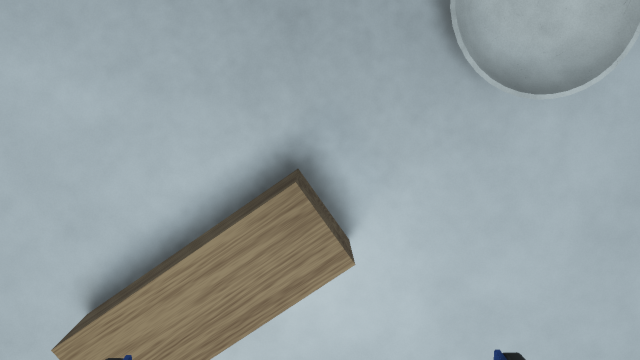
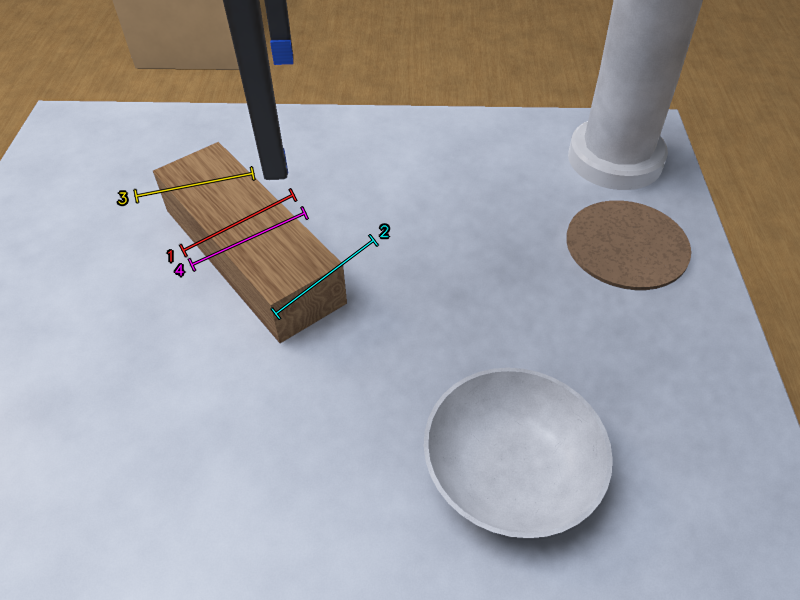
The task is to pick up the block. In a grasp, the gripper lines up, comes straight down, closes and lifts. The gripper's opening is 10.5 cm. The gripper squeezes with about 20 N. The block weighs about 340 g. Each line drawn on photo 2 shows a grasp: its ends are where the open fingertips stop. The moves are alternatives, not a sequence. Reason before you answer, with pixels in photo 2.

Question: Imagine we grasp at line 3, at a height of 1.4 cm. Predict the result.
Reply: Open fingertips: (136, 196) and (252, 173)
Way in: clear.
The fingers overlap it by 3.3 cm from their tips.
They meet a corner or a slope.
That's too steep for friction to hold.
Answer: It slips out as the fingers close.

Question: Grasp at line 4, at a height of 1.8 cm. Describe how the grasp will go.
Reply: Open fingertips: (191, 264) and (304, 213)
Way in: clear.
The fingers overlap it by 2.8 cm from their tips.
Width at the pads: 6.3 cm
Once gripped, the pads press on it head-on.
Weight: about 340 g
Center of mass: (246, 235), 0.1 cm horizontally from the middle of where it's gripped
The pads can hold that.
Answer: It's held firmly, and lifts cleanly.

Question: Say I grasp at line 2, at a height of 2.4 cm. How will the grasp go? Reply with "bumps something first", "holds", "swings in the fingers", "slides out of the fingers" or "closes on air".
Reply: Open fingertips: (275, 313) and (373, 240)
Way in: a finger hits the block at (275, 299).
Answer: bumps something first
